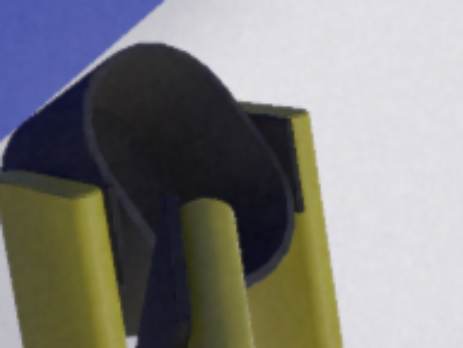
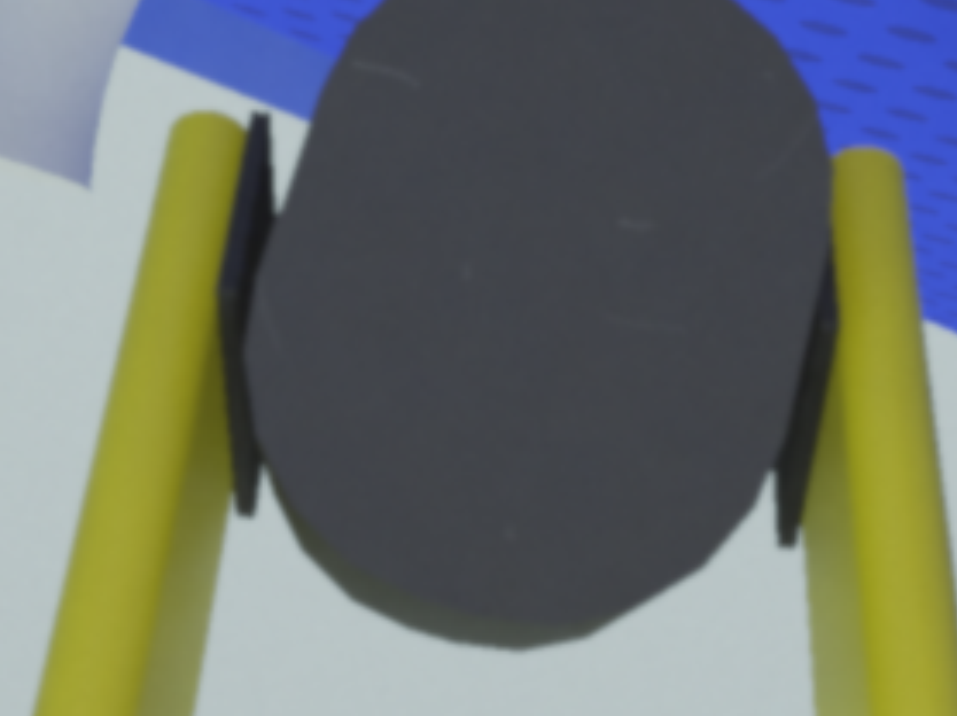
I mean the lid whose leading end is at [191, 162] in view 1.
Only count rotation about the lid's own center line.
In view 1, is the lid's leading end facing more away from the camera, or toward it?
Toward
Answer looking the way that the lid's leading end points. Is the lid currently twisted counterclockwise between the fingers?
No
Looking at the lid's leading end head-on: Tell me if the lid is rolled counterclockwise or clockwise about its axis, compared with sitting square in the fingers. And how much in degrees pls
Counterclockwise, 13°
